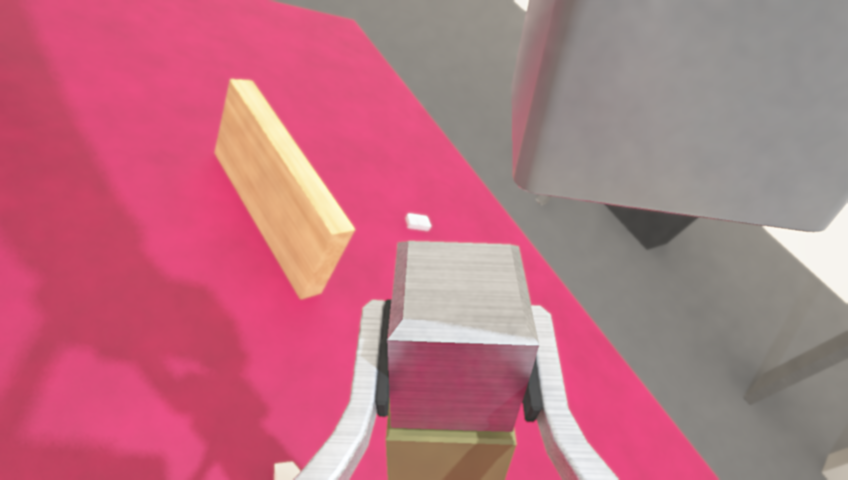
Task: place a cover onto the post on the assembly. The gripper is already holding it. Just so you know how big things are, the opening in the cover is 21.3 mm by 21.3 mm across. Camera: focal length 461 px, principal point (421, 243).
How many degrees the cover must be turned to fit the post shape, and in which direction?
7° counterclockwise

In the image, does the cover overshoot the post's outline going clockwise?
Yes.

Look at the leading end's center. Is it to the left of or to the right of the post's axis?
Right

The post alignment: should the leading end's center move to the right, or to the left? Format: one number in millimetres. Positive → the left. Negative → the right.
+16.5

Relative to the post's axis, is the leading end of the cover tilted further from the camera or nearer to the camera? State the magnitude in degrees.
Nearer, 1°

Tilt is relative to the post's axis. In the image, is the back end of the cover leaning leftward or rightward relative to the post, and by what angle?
Rightward, 3°

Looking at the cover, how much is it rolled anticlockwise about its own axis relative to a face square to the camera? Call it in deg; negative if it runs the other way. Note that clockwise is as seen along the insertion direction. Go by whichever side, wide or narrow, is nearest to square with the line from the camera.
+21
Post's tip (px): (461, 278)
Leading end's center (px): (636, 141)
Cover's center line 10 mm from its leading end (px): (679, 37)
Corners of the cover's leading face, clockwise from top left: (510, 80), (721, 107), (834, 238), (512, 192)
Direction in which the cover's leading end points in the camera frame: [-0.07, 0.76, 0.64]
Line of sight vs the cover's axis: 67°
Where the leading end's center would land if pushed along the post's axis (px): (572, 319)
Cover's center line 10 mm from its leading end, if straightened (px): (674, 37)
